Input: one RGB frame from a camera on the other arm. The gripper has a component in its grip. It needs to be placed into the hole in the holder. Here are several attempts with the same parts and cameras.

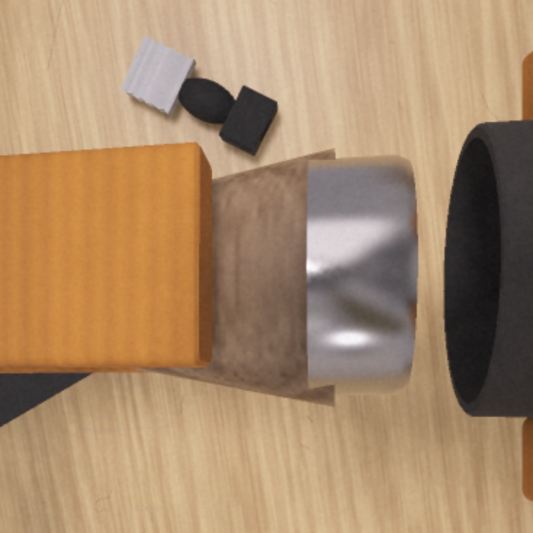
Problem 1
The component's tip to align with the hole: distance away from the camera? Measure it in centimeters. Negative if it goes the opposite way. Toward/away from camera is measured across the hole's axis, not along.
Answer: -0.1
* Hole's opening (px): (468, 273)

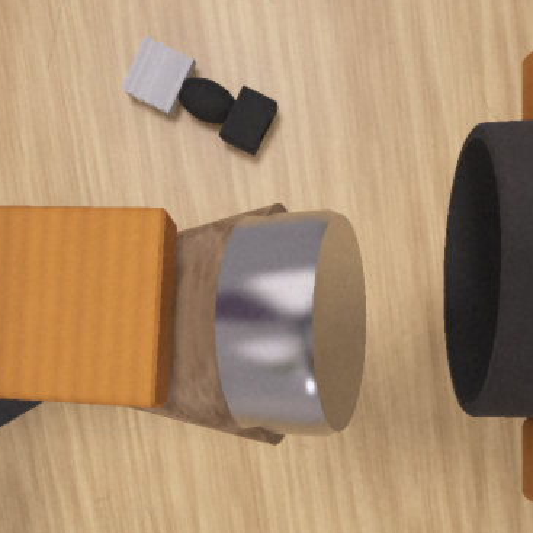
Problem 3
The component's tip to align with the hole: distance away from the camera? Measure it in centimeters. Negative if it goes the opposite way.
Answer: -0.3
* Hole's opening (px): (468, 273)

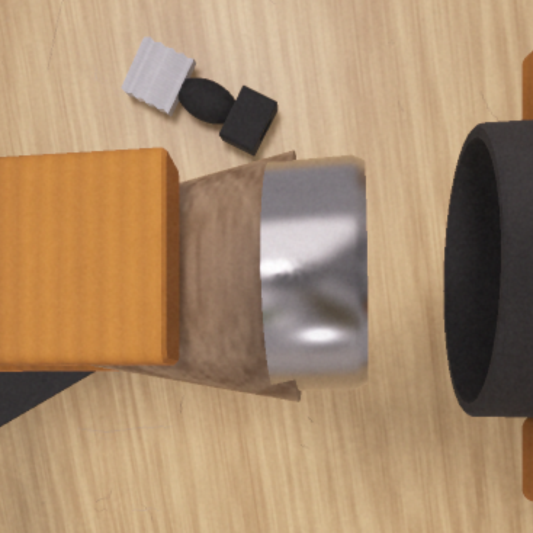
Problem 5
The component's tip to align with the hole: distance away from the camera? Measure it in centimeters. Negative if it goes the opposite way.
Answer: -0.2
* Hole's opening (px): (468, 273)

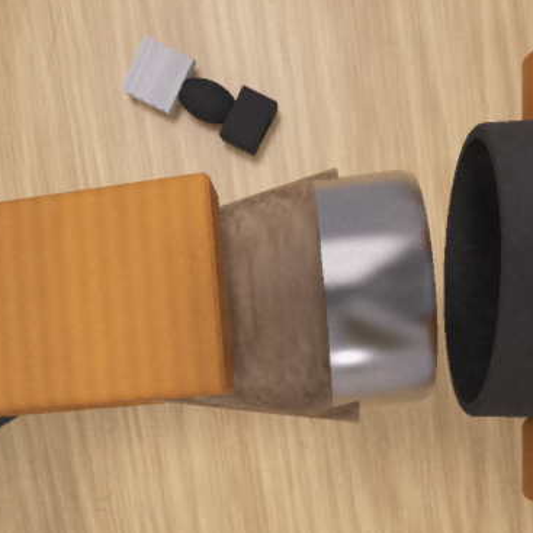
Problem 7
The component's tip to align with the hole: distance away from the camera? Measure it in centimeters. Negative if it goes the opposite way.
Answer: -0.2
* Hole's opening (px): (468, 273)

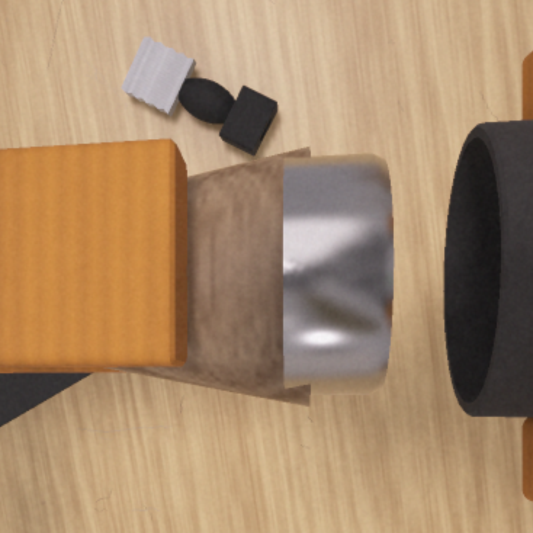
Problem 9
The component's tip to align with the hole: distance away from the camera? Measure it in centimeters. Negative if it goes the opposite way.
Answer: 0.0
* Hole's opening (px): (468, 273)

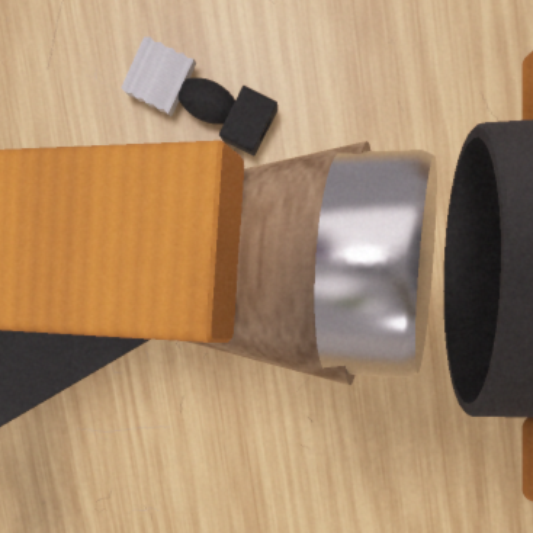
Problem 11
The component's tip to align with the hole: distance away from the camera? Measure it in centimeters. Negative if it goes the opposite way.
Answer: -0.7
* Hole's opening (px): (468, 273)

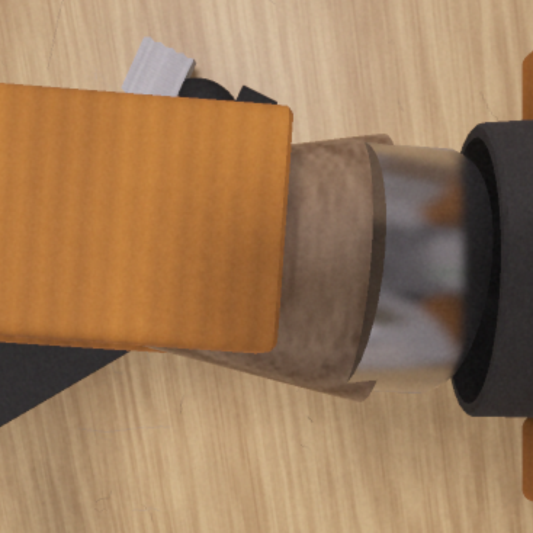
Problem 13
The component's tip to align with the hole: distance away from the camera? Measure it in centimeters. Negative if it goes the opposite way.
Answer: 0.0
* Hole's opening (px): (468, 273)

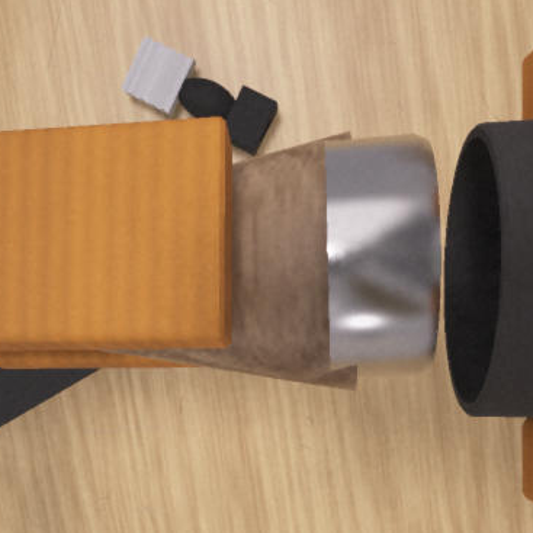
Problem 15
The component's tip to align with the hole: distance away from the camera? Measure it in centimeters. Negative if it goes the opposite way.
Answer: 0.0
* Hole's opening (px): (468, 273)
